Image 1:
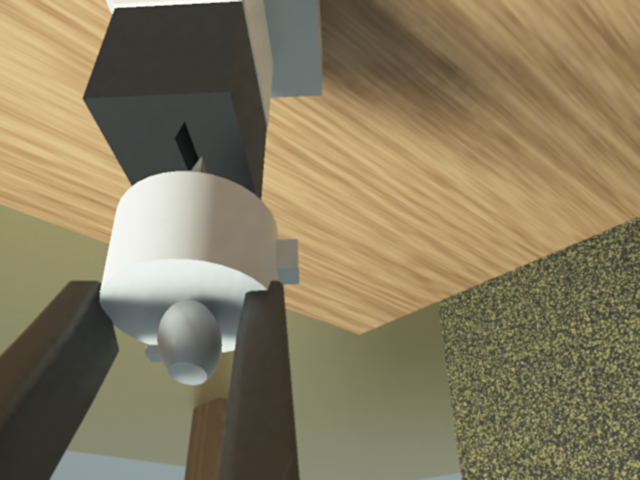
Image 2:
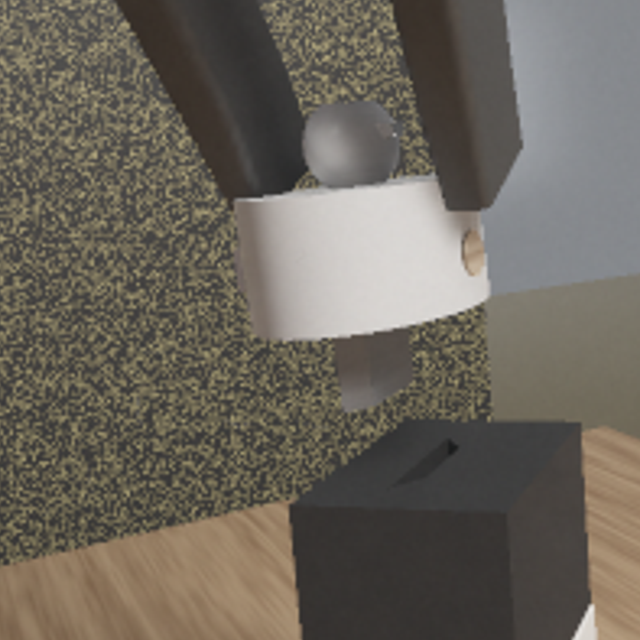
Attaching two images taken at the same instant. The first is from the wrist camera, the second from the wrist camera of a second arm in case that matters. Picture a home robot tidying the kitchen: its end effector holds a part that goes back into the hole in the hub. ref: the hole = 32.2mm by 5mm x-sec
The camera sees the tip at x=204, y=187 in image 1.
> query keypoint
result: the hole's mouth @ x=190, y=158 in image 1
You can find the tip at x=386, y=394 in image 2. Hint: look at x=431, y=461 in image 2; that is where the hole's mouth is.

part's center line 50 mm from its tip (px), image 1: x=190, y=348
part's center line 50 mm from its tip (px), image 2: x=352, y=137
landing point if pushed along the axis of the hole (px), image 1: x=210, y=150
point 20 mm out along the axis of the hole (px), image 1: x=181, y=209
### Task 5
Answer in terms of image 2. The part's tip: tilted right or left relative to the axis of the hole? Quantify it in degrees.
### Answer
right, 3°
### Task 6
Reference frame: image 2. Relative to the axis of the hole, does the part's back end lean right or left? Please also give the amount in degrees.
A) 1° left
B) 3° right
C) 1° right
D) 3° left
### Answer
D
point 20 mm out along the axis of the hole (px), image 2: x=424, y=363
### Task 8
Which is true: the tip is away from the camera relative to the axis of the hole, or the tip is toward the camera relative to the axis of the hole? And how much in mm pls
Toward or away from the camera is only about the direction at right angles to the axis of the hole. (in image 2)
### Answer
toward, 0.2 mm
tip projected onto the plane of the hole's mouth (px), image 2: x=392, y=466
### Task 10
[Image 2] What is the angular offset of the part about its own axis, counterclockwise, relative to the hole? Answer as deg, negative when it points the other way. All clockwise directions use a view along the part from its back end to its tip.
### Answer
-3
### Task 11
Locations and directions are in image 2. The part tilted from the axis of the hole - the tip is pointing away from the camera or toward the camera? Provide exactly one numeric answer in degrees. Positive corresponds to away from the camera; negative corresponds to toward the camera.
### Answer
-1
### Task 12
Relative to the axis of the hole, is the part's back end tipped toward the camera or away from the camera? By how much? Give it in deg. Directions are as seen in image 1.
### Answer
toward, 1°
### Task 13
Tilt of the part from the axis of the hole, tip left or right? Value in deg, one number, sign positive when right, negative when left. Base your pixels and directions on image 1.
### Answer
-3
